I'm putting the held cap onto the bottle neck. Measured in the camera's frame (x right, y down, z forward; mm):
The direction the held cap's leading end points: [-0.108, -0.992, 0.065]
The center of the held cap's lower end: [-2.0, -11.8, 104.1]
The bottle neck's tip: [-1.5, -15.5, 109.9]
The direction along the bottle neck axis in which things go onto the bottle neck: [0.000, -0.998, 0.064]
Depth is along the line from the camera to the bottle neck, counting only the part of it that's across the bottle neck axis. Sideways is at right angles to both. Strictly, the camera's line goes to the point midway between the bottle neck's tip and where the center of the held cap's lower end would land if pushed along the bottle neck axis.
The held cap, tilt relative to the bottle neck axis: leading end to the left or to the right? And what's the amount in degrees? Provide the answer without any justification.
Left, 6°
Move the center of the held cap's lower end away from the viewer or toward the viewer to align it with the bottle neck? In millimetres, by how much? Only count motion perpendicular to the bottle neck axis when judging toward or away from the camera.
Away, 6 mm
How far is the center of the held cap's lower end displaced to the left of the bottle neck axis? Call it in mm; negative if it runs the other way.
+1
